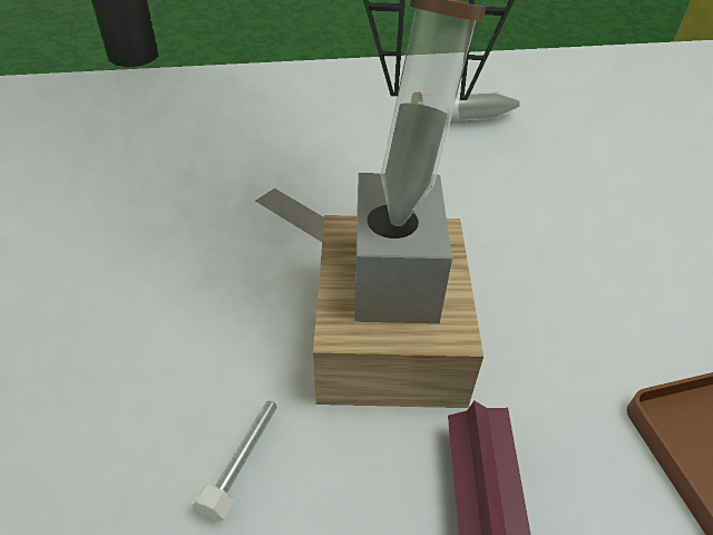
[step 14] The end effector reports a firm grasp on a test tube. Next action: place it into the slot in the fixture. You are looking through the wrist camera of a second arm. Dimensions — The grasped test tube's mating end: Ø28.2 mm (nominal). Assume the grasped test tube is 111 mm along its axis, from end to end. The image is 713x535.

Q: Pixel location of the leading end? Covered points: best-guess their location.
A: (396, 223)
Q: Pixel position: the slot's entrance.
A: (392, 221)
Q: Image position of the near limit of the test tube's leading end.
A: (396, 226)
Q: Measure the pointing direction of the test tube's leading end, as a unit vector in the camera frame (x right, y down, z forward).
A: [-0.18, 0.87, 0.46]
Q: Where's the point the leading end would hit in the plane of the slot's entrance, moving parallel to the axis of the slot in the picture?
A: (396, 231)
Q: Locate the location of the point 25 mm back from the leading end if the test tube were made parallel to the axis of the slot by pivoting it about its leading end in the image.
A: (400, 186)
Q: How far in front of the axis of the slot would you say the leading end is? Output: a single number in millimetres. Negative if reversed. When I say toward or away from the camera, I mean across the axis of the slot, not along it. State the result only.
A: +9
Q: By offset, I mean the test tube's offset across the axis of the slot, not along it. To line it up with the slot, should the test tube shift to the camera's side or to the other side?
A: the other side
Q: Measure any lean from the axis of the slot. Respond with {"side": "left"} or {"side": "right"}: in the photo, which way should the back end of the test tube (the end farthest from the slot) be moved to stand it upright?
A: {"side": "left"}
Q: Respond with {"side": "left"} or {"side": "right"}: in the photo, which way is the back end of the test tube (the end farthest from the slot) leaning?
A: {"side": "right"}
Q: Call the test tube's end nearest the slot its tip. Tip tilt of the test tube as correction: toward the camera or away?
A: As correction, the tip should be tilted 18° away from the camera.
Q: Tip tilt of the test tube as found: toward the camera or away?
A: As found, the tip is tilted 18° toward the camera.
